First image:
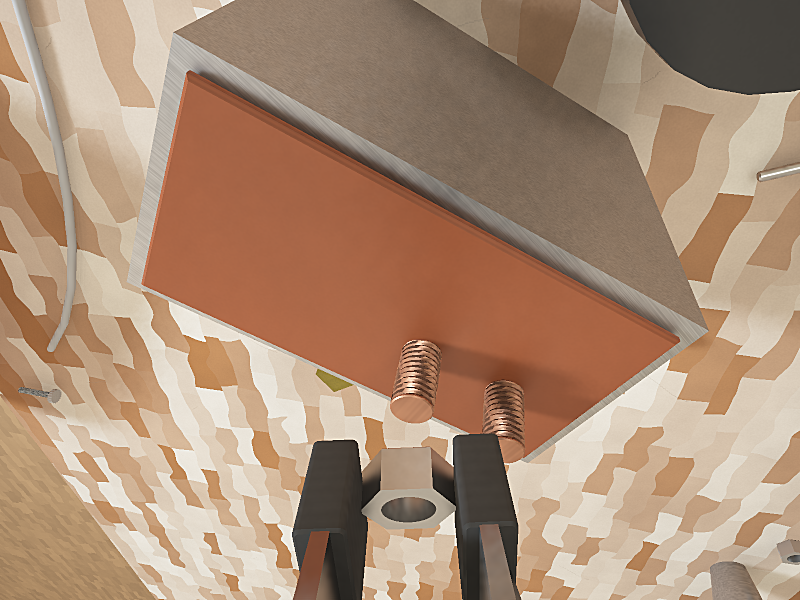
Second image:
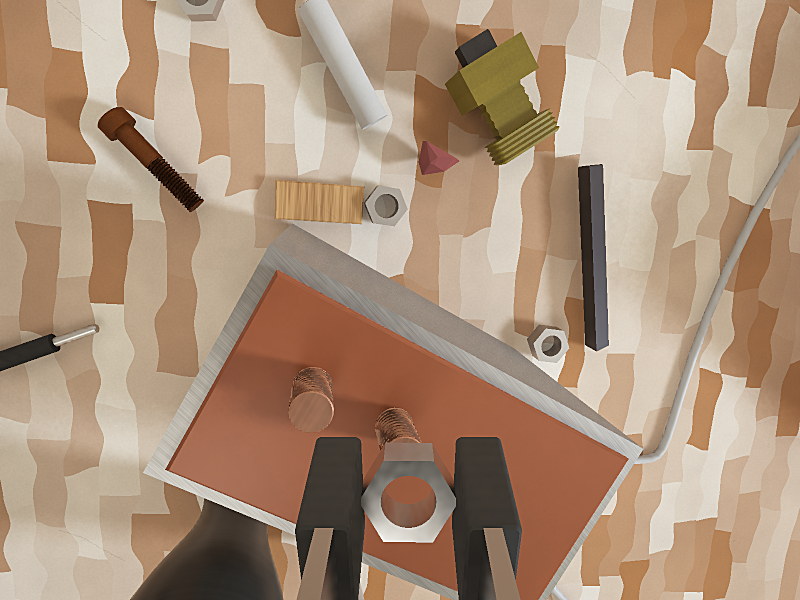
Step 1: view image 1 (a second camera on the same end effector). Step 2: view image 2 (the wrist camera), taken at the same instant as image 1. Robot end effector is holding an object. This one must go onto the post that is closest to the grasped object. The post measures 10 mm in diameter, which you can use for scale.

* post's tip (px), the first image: (411, 410)
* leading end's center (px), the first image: (408, 468)
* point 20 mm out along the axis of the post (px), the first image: (396, 496)
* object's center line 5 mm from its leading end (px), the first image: (408, 492)
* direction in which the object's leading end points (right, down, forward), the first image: [-0.02, -0.68, 0.74]
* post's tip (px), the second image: (404, 456)
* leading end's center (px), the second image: (408, 480)
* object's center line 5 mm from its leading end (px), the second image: (408, 492)
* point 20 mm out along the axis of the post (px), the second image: (420, 507)
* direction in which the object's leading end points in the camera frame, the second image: [0.00, -0.14, 0.99]
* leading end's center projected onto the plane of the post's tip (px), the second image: (399, 450)
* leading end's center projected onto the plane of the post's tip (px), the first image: (416, 415)
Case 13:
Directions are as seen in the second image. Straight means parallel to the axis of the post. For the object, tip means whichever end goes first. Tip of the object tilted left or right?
Right
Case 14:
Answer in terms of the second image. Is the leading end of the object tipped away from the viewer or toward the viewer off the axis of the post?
away
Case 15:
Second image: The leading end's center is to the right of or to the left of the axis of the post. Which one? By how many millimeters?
left, 1 mm
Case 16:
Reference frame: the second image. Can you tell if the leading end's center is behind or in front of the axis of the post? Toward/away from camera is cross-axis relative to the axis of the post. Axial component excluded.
in front
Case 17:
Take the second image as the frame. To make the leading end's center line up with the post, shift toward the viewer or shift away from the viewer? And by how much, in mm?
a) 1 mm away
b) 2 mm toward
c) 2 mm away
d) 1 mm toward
c
